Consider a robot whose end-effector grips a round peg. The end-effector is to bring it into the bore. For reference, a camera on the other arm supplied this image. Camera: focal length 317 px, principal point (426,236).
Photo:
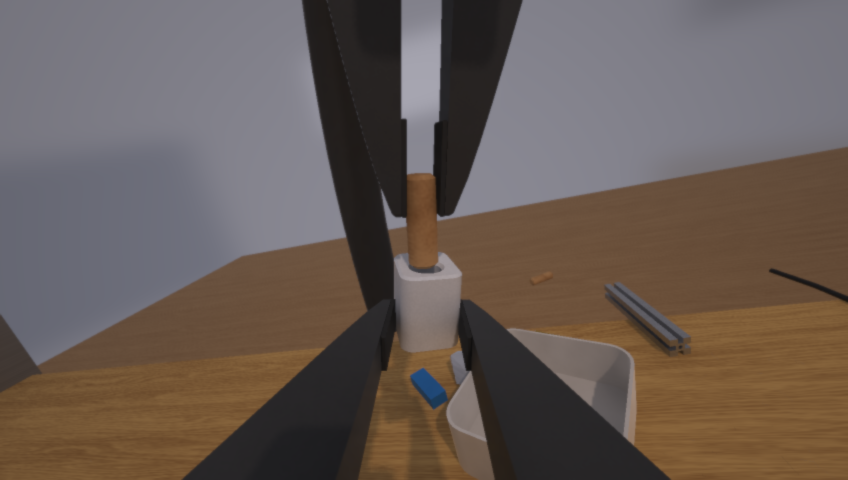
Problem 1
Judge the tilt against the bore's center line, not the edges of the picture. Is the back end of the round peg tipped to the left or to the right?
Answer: left
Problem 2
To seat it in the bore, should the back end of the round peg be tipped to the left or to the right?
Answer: right
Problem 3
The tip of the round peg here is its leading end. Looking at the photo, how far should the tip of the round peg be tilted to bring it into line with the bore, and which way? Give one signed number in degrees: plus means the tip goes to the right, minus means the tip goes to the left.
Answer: -4°
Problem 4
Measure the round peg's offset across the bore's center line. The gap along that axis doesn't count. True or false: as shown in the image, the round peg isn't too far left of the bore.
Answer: False
